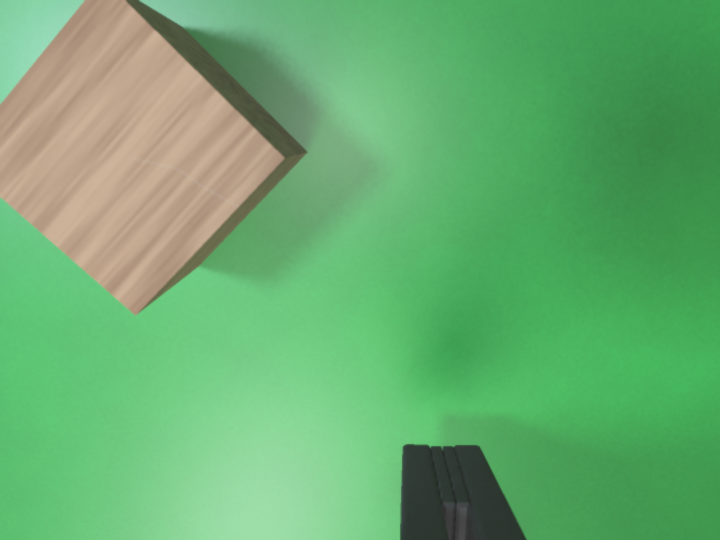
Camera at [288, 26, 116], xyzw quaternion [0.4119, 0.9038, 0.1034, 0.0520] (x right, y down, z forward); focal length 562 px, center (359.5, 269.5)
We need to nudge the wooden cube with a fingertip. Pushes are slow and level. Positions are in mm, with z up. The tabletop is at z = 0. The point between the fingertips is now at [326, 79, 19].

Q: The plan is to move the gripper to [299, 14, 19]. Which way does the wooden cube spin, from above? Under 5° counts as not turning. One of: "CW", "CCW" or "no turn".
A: CCW

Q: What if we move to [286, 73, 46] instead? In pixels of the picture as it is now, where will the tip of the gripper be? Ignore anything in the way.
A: [641, 360]
